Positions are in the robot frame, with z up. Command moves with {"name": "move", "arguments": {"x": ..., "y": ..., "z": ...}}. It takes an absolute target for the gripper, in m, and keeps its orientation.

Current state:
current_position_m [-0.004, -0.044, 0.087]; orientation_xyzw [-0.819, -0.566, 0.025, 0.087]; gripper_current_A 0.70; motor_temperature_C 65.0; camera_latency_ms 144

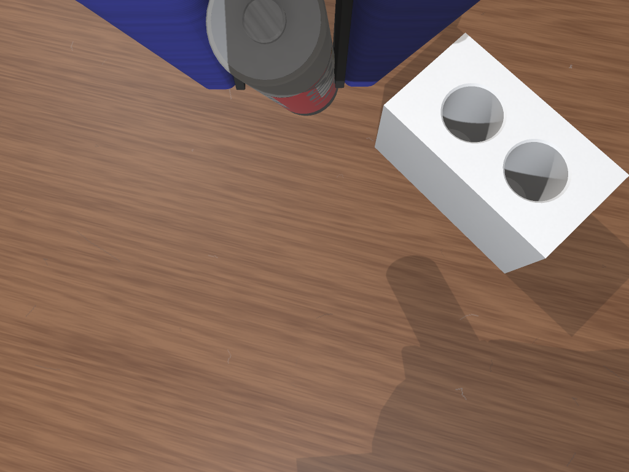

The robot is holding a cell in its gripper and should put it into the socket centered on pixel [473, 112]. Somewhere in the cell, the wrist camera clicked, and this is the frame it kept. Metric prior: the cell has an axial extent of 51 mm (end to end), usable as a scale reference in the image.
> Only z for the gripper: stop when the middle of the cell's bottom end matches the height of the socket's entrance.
{"name": "move", "arguments": {"x": -0.004, "y": -0.044, "z": 0.061}}
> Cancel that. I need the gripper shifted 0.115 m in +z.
{"name": "move", "arguments": {"x": -0.004, "y": -0.044, "z": 0.202}}
